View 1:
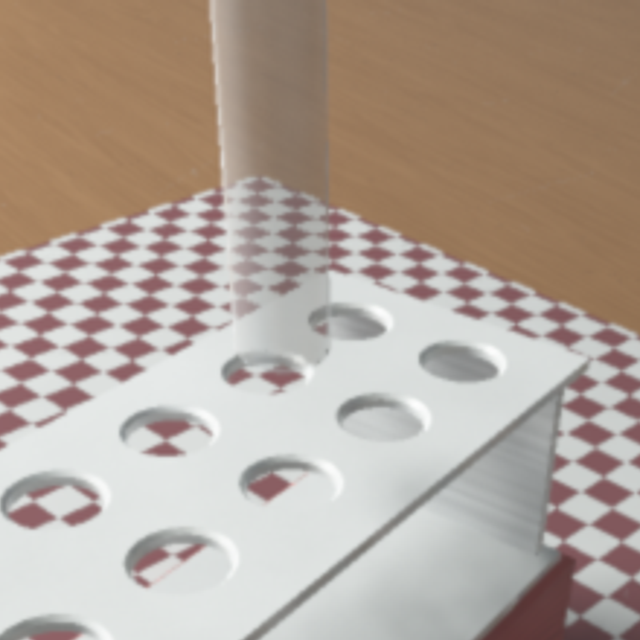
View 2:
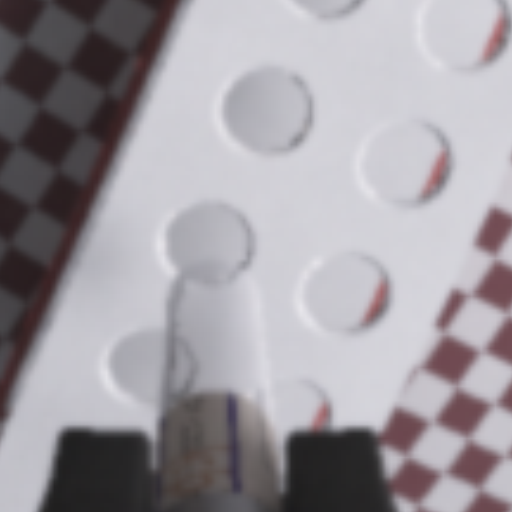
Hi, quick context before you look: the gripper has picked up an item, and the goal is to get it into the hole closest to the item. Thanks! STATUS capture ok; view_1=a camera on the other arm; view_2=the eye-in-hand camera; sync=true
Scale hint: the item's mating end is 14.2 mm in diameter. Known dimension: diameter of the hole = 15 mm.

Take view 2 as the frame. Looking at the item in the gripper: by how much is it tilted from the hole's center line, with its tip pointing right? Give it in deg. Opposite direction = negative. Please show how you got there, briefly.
Tip at (213, 298)
50 mm back along its center line: (215, 438)
If it were straight, that would be at (215, 438)
The difference has a component of 0.0 px right
At about 8.41 px/mm, that's 0.0 / 8.41 = 0.0 mm
Its back end leans asin(0.0 / 50) = 0° that way
So: 0
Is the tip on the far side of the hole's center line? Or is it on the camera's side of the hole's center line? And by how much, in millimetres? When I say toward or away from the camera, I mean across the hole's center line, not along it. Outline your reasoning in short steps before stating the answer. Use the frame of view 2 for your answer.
View 2: tip at (213, 298), hole at (205, 245)
View 1: tip at (282, 352), hole at (291, 482)
Let g be the gap along the axis, d the offset away from view 2's camera, and s the offset to the right in view 2
s ≈ 1.1 mm
In view 2 it looks 8.6 mm out along the axis: 0.32 g + 0.95 d - 0.01 s = 8.6
In view 1 it looks 19.2 mm out along the axis: 0.84 g + 0.53 d + 0.15 s = 19.2
Solving: g = 21.5 mm, d = 1.8 mm
So: Far side, 1.8 mm
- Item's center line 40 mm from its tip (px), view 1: (271, 62)
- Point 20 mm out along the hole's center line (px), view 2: (205, 284)
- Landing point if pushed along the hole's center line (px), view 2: (212, 255)
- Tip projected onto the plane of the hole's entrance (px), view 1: (287, 474)
